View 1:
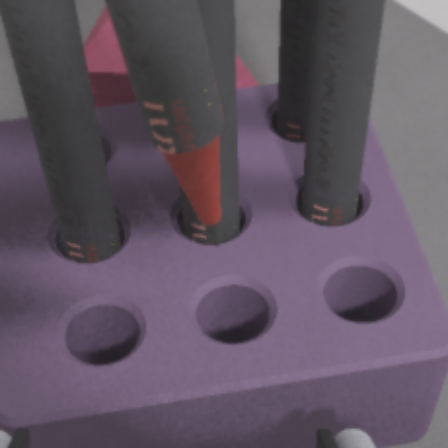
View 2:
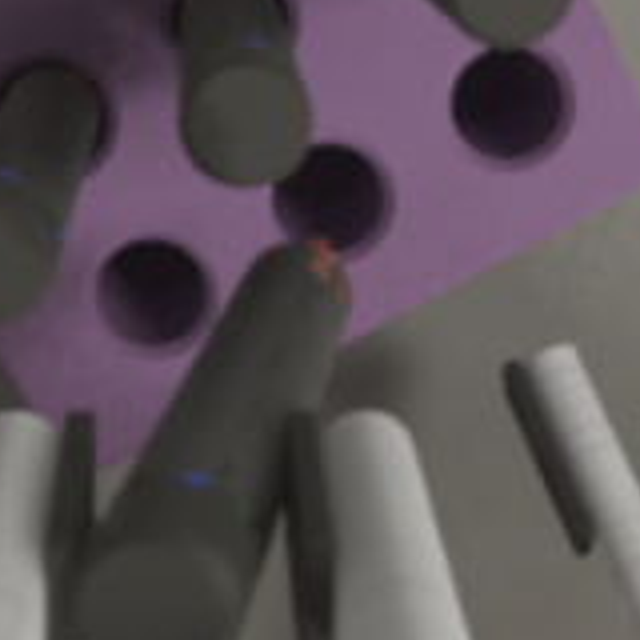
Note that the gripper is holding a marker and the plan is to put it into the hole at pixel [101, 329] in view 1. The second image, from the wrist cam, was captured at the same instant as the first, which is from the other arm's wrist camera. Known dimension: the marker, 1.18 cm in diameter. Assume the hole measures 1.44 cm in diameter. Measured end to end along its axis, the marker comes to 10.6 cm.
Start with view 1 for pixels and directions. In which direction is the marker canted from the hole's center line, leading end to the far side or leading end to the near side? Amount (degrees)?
4° to the near side
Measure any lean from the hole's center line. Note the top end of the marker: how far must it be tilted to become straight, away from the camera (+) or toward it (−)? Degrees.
-4°
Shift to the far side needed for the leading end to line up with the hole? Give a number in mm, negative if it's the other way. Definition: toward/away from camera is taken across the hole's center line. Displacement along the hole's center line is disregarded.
-0.7
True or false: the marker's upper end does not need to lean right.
false
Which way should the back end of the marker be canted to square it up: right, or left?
It should be canted right.
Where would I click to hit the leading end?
[217, 243]
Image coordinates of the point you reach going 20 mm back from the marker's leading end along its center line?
[193, 154]
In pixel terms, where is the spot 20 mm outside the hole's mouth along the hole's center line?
[84, 259]
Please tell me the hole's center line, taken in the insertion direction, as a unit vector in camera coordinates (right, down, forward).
[0.02, 0.54, 0.84]
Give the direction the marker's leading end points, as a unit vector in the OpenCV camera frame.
[0.18, 0.57, 0.80]
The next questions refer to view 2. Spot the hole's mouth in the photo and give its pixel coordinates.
[150, 295]
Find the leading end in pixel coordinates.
[320, 241]
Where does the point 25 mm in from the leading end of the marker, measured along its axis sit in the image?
[295, 296]
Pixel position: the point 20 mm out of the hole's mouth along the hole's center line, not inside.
[147, 338]
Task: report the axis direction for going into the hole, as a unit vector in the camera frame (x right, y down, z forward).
[-0.06, -0.26, 0.96]
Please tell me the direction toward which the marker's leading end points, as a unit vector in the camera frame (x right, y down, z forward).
[0.10, -0.27, 0.96]
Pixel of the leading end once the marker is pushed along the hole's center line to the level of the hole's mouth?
[311, 207]
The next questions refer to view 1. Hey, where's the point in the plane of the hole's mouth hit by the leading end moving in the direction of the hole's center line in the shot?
[221, 310]
